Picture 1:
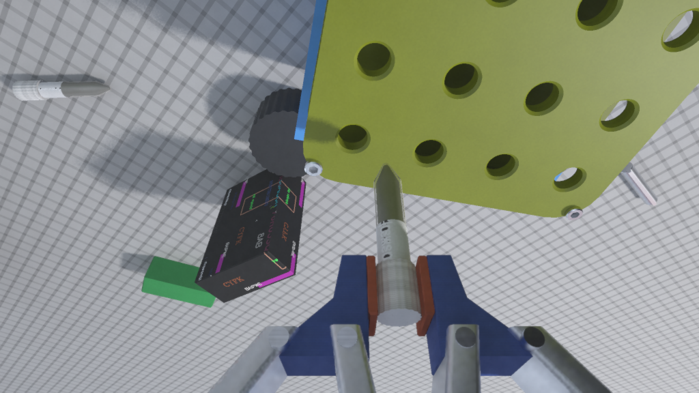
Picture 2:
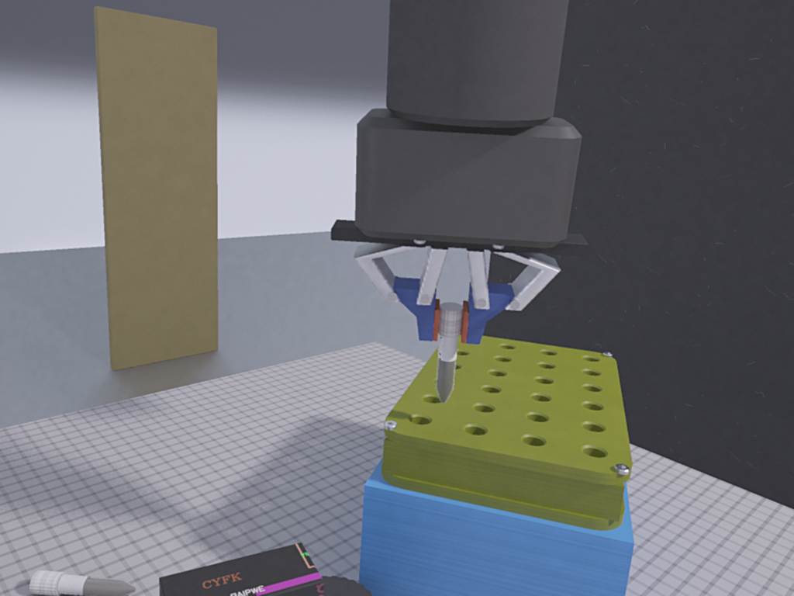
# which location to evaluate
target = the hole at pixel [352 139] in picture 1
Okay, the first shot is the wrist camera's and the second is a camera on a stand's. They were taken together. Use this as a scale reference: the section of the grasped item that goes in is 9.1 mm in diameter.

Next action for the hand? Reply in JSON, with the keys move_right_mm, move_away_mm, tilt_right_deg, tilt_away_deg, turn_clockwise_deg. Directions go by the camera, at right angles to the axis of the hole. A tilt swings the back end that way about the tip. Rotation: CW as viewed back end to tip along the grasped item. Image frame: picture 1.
{"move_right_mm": -10.8, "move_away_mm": -4.1, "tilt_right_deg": 1, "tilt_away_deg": -8, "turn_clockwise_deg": 0}
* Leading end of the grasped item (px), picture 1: (385, 165)
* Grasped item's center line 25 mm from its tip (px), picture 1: (391, 224)
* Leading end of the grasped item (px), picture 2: (443, 402)
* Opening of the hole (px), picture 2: (420, 419)
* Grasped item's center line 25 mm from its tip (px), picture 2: (446, 359)
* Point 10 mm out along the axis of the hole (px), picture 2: (421, 401)
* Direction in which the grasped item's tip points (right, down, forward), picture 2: [-0.04, 0.93, 0.38]
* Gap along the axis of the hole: 11.6 mm
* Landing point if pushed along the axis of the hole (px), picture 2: (441, 423)
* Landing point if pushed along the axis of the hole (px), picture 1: (383, 146)
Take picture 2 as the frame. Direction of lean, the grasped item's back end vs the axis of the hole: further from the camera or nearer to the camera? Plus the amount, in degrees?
8° nearer
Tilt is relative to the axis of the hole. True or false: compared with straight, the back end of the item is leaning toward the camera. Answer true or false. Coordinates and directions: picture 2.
true
